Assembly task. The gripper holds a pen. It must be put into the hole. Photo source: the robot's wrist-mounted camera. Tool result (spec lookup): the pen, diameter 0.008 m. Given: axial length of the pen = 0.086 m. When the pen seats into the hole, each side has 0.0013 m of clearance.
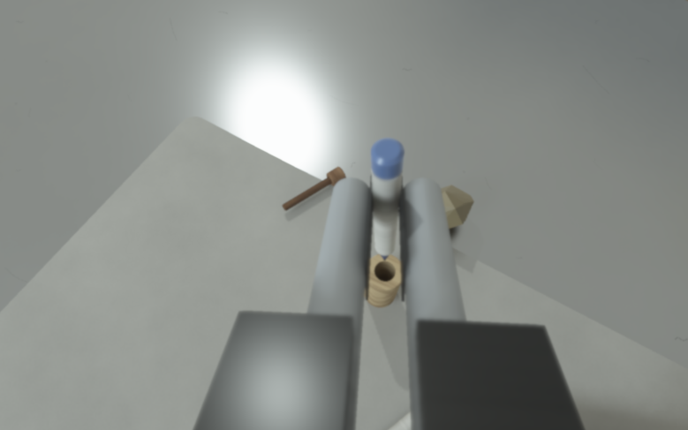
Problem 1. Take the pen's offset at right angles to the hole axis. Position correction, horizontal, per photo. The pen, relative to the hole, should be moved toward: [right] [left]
Right
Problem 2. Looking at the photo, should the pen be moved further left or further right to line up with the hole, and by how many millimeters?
Further right, 1.3 mm
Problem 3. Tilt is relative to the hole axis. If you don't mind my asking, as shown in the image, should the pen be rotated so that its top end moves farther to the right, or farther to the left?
Its top end should move 3° farther to the right.
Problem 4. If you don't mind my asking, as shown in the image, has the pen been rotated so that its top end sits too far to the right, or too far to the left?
Its top end sits 3° too far to the left.
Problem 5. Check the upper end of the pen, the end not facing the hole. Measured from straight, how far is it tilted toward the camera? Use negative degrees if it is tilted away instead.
2°
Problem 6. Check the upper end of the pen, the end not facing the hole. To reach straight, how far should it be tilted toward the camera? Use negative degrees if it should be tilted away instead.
-2°
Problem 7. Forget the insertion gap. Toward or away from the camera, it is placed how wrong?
Too much toward the camera
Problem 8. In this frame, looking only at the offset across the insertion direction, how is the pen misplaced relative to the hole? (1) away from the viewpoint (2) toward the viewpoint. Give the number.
2
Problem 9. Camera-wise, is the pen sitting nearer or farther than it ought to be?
nearer
